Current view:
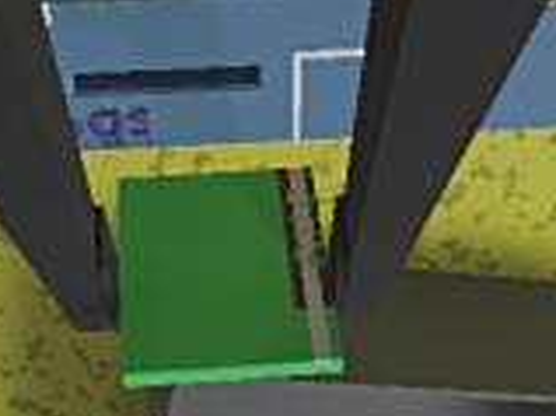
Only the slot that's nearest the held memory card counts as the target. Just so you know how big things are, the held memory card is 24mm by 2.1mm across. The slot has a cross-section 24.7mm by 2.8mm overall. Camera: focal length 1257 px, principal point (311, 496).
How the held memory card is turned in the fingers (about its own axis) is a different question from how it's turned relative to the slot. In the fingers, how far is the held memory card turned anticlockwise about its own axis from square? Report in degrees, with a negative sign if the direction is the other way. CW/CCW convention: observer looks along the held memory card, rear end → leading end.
0
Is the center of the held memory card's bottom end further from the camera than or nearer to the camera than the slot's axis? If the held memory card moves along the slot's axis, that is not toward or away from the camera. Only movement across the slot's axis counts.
Nearer
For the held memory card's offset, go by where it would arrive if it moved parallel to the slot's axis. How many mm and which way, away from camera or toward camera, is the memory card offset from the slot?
1 mm toward the camera.
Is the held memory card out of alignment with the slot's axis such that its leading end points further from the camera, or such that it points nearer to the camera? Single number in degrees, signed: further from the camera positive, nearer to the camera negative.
-1
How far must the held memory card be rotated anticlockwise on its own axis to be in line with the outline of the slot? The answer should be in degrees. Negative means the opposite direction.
0
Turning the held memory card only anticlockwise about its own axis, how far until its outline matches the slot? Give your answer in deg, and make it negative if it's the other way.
0
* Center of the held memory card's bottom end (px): (215, 177)
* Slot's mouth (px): (165, 81)
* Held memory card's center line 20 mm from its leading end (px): (225, 294)
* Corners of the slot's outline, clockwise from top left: (71, 76), (257, 67), (257, 85), (74, 94)
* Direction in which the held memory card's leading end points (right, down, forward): [-0.10, -0.82, 0.57]
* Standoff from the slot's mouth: 21 mm
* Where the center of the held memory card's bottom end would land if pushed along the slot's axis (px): (207, 70)
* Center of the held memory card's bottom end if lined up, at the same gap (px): (169, 188)
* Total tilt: 1°
